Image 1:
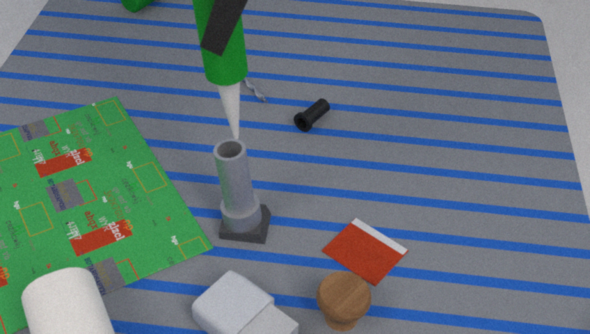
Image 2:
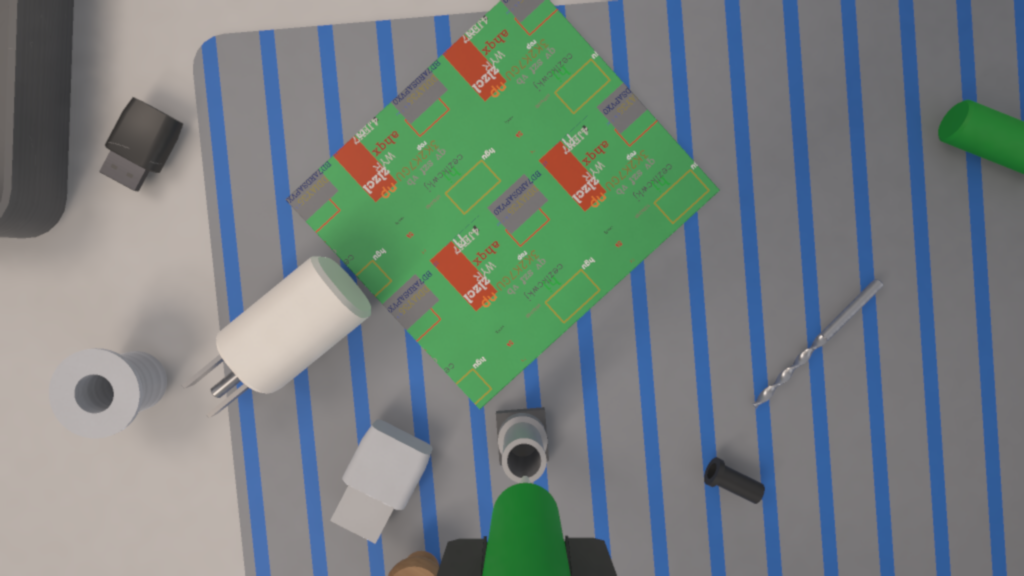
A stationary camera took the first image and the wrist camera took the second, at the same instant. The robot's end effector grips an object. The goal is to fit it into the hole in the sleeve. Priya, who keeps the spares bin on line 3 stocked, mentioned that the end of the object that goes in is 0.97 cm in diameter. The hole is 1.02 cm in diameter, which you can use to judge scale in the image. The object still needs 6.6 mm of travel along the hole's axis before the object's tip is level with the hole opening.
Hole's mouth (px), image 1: (229, 149)
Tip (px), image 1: (236, 137)
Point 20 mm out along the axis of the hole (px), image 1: (222, 111)
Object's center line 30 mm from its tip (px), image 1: (227, 77)
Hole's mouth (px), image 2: (524, 460)
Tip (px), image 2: (525, 479)
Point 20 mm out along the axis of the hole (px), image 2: (525, 476)
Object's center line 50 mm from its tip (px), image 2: (526, 545)
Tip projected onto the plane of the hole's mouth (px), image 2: (524, 473)
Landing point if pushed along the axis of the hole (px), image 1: (238, 149)
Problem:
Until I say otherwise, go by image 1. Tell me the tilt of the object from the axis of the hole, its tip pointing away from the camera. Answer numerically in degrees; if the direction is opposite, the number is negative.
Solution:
1
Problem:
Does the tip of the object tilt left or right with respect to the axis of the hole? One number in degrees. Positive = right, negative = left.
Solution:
-1
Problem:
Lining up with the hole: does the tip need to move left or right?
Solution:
Left
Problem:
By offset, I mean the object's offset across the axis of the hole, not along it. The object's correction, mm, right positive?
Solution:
-3.6 mm
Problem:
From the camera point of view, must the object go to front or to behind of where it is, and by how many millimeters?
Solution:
To behind, 1.3 mm
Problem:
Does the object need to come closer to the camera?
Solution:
No.
